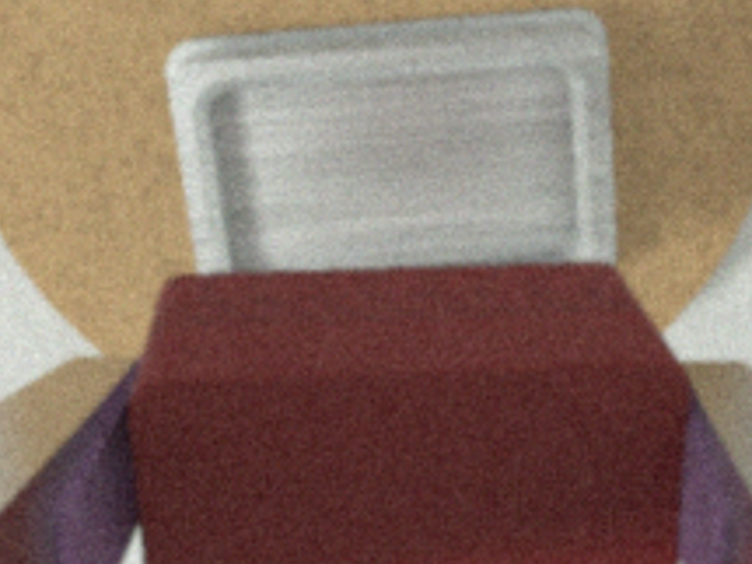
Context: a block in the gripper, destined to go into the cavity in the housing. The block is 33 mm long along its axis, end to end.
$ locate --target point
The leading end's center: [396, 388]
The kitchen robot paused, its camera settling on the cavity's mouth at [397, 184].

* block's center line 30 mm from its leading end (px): [415, 500]
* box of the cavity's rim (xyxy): [201, 64, 581, 297]
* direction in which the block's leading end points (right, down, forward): [-0.13, -0.36, 0.92]
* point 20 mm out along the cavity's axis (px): [394, 220]
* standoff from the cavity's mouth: 60 mm
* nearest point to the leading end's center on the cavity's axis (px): [386, 316]
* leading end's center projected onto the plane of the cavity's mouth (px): [404, 240]
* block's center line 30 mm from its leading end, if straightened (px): [390, 503]
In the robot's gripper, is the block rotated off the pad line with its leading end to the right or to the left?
left
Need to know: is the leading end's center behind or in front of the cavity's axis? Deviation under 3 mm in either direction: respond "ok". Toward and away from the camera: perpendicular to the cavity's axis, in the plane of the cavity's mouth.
behind
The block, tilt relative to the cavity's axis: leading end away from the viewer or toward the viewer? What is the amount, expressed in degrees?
away, 1°
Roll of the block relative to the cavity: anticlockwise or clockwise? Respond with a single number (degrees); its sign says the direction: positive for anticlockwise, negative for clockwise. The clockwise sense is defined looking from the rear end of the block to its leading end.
-5
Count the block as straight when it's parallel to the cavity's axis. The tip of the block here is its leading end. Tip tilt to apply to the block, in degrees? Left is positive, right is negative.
-5°
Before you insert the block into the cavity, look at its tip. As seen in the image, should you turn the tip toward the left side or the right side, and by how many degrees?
The right side, 5 degrees
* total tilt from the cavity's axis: 5°
